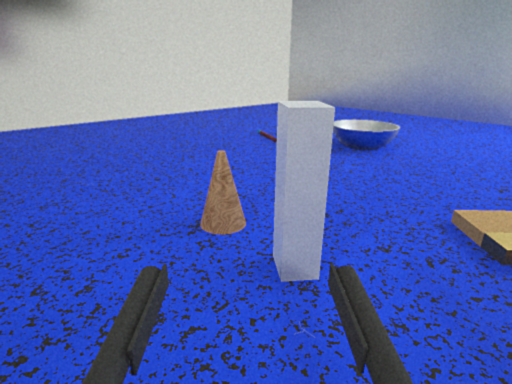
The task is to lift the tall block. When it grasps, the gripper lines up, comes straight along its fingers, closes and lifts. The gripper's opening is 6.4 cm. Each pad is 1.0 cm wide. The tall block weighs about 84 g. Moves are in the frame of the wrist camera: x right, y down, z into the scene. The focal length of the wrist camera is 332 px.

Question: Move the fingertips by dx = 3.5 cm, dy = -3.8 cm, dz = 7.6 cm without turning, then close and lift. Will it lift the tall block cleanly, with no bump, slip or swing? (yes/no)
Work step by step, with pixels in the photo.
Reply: Open fingertips: (256, 183) and (358, 184)
Their height above the table: 6.4 cm
Way in: clear.
The fingers overlap it by 1.2 cm from their tips.
Width at the pads: 2.6 cm
Once gripped, the pads press on it about 5° from head-on.
Weight: about 84 g
Center of mass: (299, 193)
The pads can hold that.
Answer: yes
